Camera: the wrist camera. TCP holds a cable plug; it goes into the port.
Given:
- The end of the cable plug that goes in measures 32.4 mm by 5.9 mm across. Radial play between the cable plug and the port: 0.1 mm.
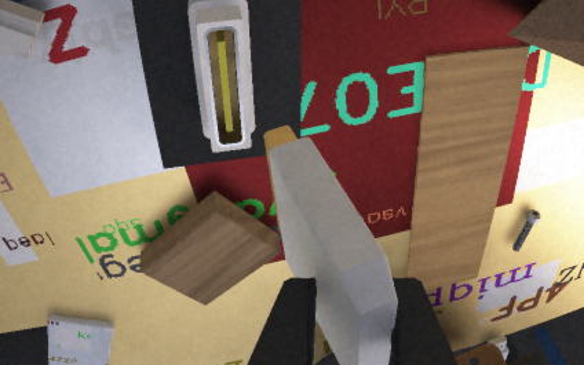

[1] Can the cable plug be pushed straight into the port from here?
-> Not yet. Tilt the cable plug's rear end 11.3 degrees left and 4.9 degrees closer to the camera, pivoting on its leading end. Twist it 4.6 degrees clockwise, as seen from its rear end. Move the cable plug 9.3 mm left and 12.9 mm closer to the camera. Then guide it straight in.
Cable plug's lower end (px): (283, 181)
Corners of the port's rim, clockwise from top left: (206, 31), (233, 28), (242, 142), (219, 145)
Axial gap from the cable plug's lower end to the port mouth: 22.1 mm
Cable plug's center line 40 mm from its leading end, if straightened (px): (321, 328)
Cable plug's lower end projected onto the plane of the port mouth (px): (269, 125)
